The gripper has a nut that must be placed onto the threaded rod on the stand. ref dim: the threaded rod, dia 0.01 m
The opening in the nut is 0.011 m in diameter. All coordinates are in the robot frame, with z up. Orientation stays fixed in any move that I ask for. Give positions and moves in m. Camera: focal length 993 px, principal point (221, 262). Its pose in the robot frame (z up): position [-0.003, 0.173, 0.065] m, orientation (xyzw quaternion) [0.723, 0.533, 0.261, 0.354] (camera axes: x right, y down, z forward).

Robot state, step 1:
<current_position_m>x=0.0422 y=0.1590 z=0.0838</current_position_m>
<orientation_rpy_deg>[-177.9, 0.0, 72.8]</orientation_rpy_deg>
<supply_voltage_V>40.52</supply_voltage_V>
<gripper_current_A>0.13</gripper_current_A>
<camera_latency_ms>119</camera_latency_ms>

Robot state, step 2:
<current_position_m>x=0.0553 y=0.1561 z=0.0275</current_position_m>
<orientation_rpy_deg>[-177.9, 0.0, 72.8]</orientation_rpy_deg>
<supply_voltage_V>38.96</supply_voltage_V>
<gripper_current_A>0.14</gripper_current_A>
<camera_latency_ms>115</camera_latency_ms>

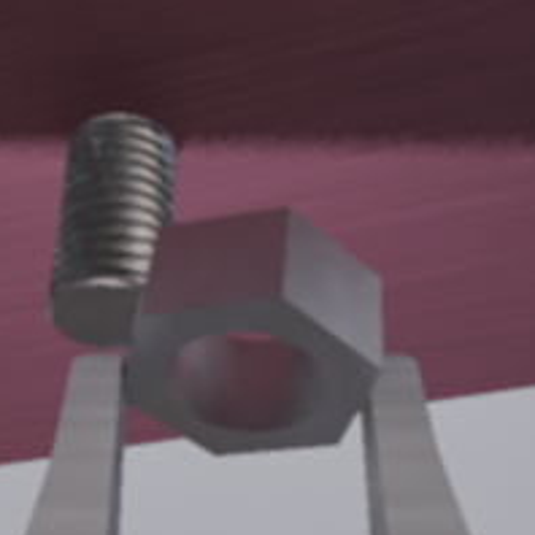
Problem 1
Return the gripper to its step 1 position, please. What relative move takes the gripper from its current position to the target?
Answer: x=-0.0131 y=0.0029 z=0.0563
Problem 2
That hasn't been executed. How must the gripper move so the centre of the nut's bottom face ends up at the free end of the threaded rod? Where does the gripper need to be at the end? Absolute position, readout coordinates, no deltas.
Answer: x=0.0572 y=0.1437 z=0.0261
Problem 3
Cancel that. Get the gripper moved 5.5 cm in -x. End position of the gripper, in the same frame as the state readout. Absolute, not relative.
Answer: x=0.0003 y=0.1561 z=0.0275
